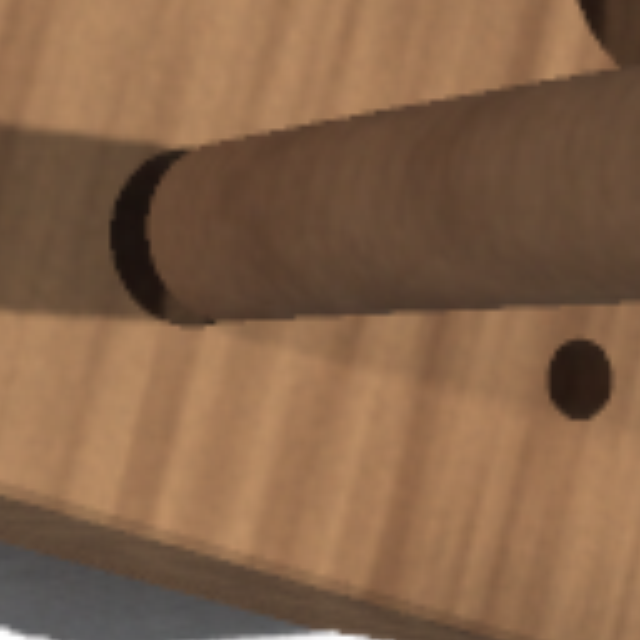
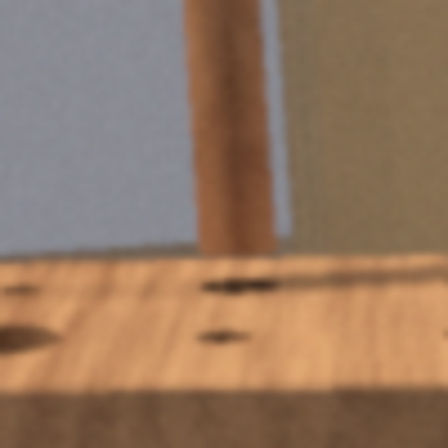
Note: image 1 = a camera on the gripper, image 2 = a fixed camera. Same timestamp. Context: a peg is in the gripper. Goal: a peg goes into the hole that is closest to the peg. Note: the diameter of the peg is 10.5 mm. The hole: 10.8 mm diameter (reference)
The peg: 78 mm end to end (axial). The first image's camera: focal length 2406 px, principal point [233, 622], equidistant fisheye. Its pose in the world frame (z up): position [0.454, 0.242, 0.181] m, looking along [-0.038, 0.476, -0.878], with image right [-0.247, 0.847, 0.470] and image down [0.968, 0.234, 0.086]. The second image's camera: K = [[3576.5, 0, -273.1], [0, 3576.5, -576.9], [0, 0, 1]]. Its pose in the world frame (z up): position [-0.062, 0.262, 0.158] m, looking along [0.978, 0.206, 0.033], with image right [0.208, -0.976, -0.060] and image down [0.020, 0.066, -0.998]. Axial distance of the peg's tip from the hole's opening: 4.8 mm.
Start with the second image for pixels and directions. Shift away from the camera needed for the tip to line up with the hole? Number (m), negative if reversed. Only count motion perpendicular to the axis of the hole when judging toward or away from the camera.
0.0001
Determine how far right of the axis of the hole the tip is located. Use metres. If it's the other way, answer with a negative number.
0.0000
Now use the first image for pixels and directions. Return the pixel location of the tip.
[229, 231]
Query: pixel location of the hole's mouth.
[191, 237]
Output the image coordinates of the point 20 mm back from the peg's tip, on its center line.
[414, 209]
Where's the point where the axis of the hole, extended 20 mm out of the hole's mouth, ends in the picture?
[365, 216]
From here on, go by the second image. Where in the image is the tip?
[238, 250]
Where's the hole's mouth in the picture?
[240, 286]
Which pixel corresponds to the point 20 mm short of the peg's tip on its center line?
[228, 101]
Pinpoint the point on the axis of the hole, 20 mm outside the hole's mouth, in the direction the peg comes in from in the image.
[230, 137]
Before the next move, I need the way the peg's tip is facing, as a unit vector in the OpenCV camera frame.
[0.06, 1.00, -0.03]
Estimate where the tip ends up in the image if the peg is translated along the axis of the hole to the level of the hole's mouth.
[240, 286]
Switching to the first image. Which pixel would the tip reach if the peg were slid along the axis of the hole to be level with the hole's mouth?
[191, 236]
